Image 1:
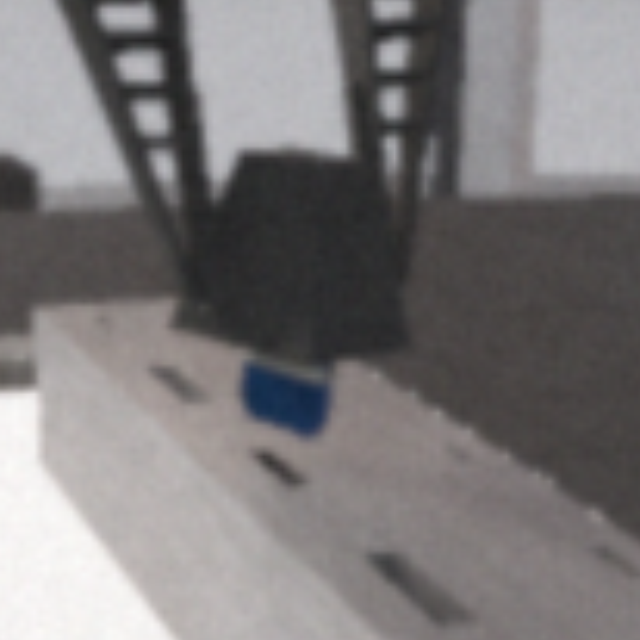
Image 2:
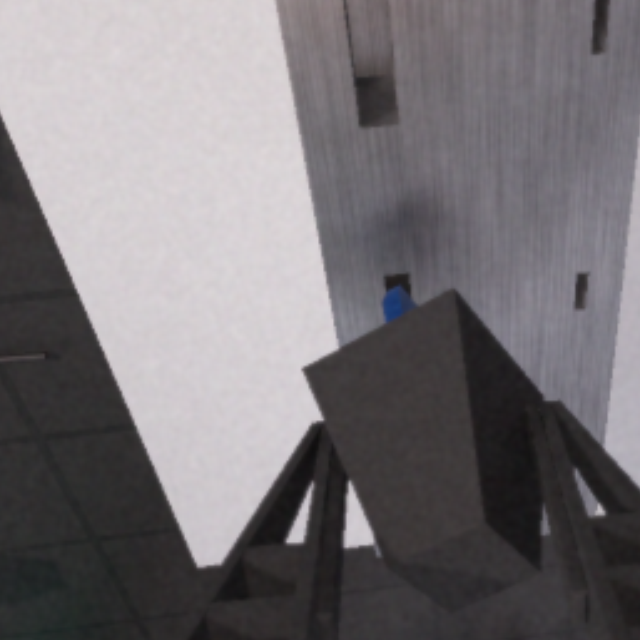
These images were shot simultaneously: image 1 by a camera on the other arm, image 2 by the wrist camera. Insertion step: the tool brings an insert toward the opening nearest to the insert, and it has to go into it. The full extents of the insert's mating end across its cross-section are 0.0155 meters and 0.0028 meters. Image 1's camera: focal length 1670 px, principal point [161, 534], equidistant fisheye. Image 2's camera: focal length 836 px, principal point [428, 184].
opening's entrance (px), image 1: [279, 468]
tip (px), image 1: [282, 427]
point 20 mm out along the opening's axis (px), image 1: [283, 335]
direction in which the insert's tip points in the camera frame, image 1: [-0.06, 0.94, 0.34]
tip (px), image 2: [414, 312]
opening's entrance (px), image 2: [400, 312]
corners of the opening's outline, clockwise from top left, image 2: [383, 275], [409, 272], [416, 346], [393, 349]
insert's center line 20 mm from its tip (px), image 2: [436, 420]
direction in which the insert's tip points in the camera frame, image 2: [-0.16, -0.59, 0.79]
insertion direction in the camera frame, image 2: [-0.10, -0.60, 0.80]
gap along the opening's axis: 5 mm
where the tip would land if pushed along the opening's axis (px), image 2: [411, 290]
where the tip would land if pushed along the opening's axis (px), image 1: [281, 457]

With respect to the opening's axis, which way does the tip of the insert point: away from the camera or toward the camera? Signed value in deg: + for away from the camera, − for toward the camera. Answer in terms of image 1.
-1

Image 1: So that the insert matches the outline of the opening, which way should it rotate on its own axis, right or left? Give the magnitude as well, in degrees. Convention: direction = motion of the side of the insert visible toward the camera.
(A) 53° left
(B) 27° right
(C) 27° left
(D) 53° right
C

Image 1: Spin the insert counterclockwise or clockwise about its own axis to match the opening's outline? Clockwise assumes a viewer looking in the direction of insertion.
clockwise

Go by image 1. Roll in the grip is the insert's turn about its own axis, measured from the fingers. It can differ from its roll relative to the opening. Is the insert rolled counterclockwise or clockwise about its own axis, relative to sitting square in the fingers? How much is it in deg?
27° counterclockwise

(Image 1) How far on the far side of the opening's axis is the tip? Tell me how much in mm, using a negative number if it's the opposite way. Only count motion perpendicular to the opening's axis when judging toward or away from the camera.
5

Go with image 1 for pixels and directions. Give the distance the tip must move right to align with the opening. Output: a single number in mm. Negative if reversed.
0

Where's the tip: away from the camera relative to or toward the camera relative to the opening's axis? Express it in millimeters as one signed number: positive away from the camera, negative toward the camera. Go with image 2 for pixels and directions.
-4

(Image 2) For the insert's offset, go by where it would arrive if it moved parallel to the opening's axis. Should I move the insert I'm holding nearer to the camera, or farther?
I should move it farther.
